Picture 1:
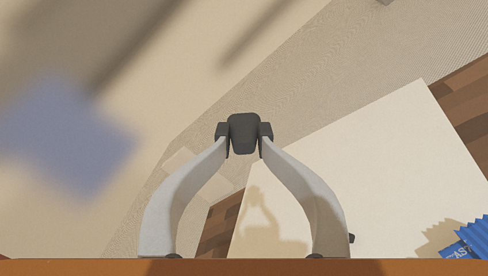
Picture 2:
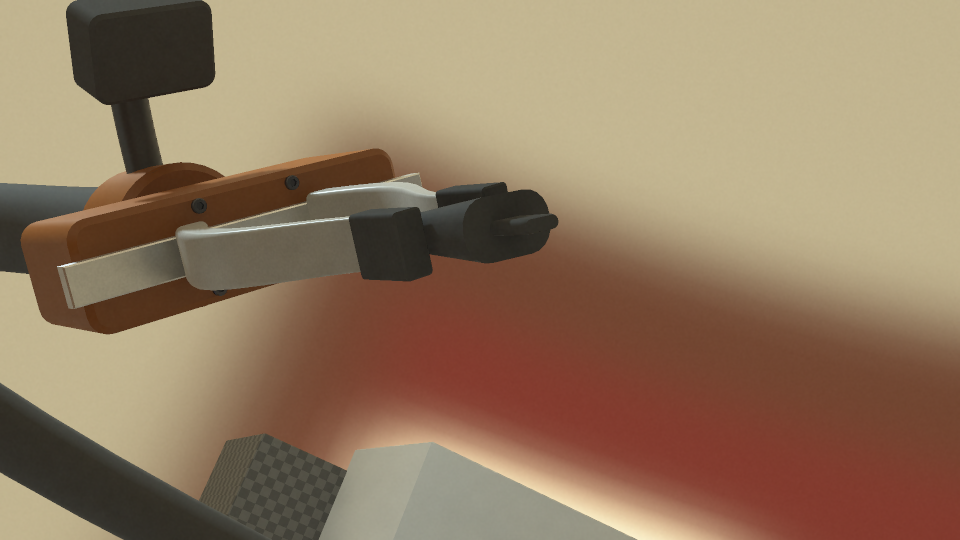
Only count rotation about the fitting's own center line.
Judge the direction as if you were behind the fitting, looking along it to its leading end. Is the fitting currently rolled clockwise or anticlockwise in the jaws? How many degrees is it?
4° anticlockwise

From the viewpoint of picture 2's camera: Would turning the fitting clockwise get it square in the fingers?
no

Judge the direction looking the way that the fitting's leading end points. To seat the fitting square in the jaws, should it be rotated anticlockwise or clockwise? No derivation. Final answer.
clockwise
